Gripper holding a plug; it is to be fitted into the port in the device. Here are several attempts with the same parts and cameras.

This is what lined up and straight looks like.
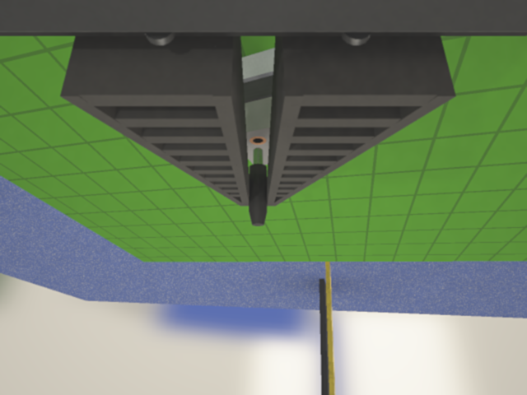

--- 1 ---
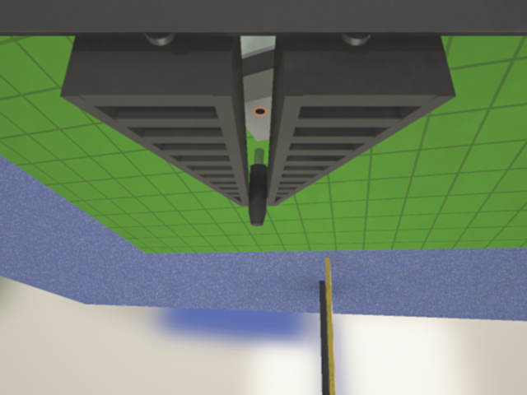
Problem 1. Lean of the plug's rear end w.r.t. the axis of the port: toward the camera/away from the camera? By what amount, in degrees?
away, 1°
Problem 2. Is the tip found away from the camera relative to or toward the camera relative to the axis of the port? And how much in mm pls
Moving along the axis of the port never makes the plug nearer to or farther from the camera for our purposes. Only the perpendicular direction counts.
toward, 2 mm
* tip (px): (259, 149)

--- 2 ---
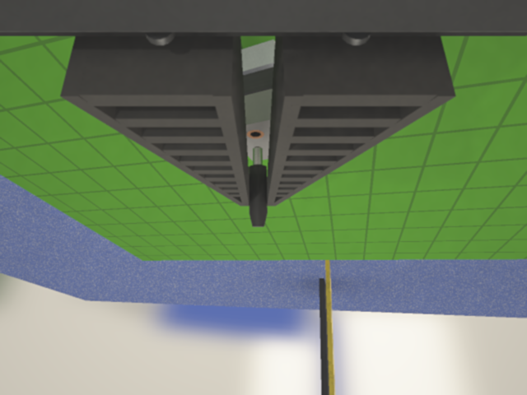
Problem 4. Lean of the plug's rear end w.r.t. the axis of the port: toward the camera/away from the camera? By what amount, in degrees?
away, 8°
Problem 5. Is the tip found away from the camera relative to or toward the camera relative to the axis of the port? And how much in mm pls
0 mm
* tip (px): (257, 147)

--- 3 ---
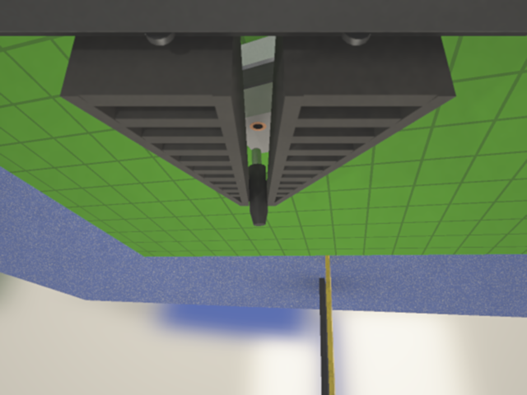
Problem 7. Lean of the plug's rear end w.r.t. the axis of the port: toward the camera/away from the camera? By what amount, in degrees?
0°
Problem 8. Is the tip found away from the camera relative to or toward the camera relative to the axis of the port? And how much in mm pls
away, 1 mm
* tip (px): (256, 149)

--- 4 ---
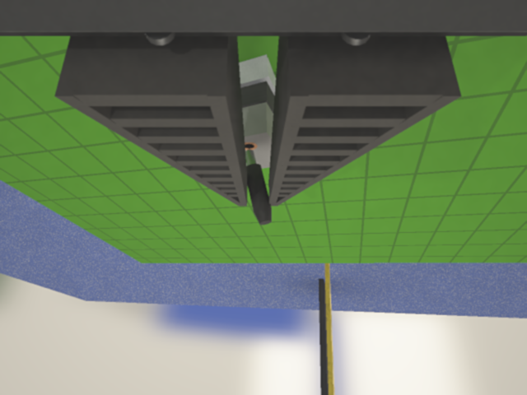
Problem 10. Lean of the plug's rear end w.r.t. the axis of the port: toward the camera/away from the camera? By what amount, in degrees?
toward, 5°
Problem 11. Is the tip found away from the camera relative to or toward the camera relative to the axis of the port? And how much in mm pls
toward, 2 mm
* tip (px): (248, 151)

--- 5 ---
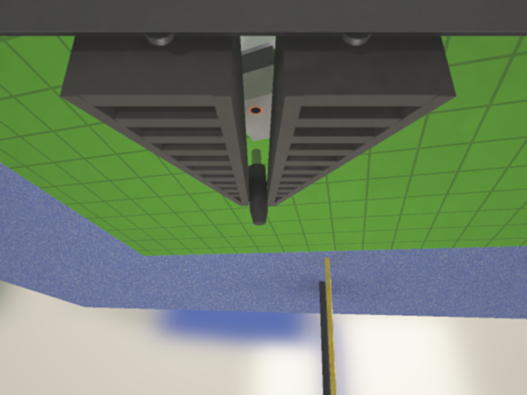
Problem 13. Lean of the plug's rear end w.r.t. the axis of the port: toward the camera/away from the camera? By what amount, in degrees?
toward, 3°
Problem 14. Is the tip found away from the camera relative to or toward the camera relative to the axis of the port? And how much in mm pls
away, 4 mm
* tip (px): (256, 150)

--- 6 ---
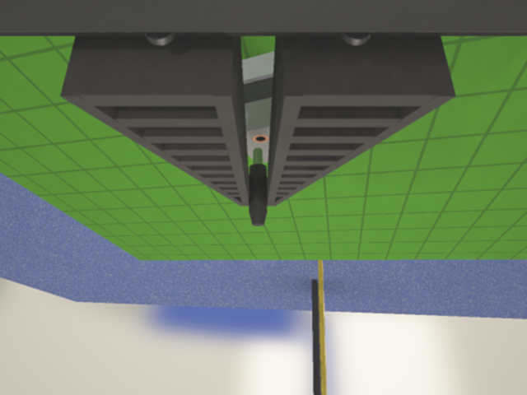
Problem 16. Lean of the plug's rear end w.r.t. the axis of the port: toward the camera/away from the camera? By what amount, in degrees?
0°
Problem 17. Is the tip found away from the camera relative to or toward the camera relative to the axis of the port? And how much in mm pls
toward, 6 mm
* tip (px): (257, 149)

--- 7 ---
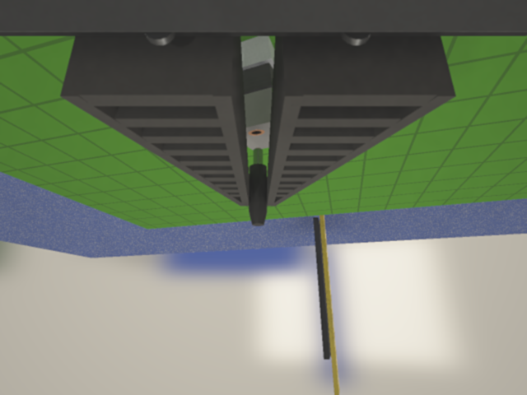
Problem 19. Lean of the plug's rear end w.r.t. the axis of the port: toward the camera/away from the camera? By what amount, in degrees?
toward, 11°
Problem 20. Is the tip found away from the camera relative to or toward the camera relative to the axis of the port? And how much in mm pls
toward, 2 mm
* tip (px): (258, 149)
